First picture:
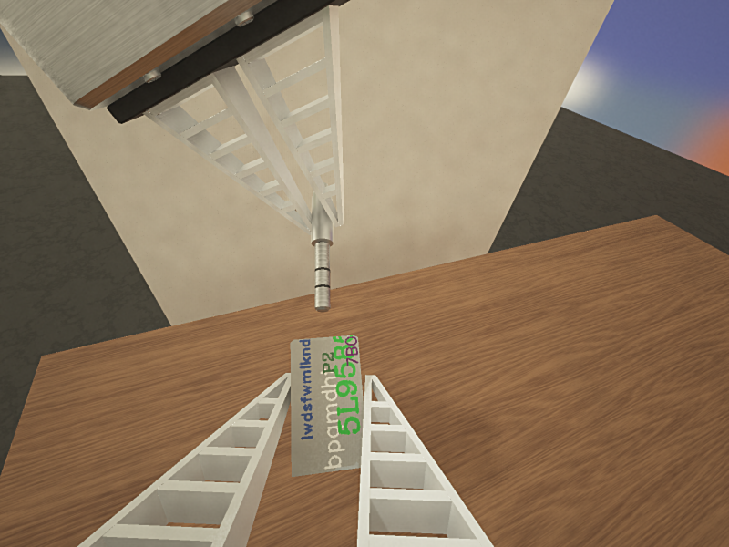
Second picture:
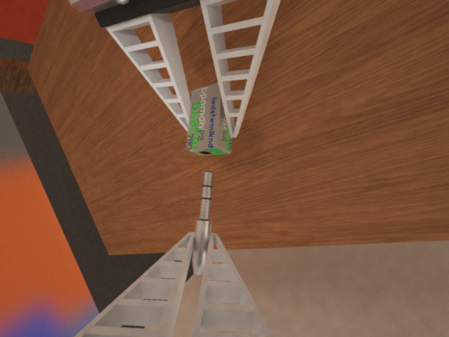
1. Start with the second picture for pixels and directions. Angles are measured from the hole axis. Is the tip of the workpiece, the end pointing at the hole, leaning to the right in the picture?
Yes
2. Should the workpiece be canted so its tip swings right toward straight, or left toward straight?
Left
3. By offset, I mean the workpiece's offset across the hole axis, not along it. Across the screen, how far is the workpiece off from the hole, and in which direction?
3.3 mm to the right
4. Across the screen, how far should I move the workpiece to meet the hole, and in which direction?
3.3 mm to the left
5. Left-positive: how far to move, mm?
3.3 mm
